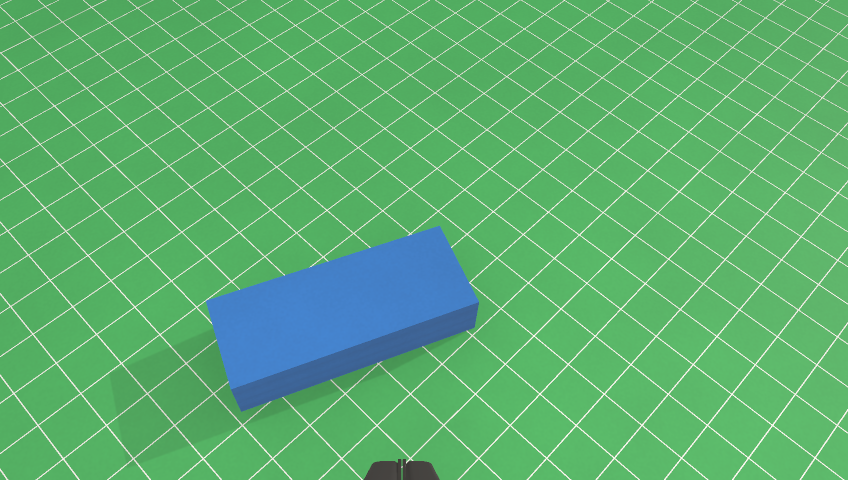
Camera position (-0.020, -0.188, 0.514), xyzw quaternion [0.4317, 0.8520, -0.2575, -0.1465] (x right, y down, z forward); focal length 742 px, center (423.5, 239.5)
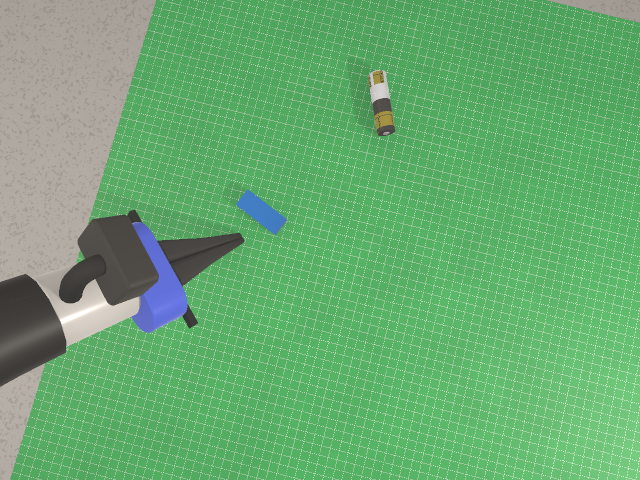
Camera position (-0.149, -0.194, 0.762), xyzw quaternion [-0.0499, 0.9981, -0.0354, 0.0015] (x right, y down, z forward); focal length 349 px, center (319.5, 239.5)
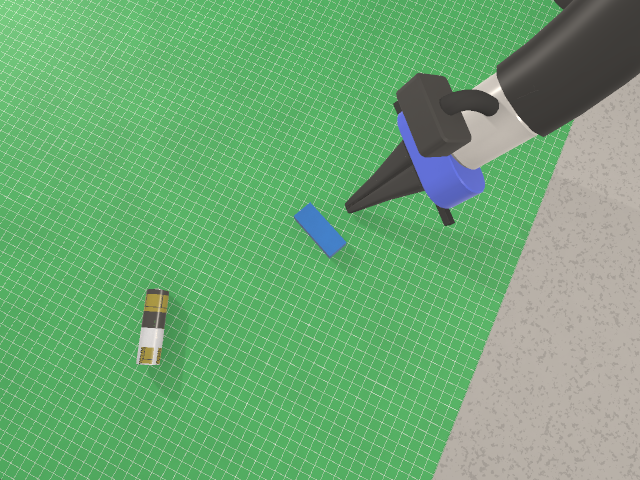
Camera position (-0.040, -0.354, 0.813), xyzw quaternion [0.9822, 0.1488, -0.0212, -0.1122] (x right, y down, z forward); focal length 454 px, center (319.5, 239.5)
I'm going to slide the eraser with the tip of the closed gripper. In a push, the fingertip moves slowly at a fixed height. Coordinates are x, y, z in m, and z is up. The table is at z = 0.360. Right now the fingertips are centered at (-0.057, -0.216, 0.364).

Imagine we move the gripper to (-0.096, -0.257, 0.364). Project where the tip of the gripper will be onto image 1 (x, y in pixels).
(361, 242)

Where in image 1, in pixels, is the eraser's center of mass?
(344, 314)

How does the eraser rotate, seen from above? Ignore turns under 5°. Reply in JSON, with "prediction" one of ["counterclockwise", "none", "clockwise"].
{"prediction": "counterclockwise"}
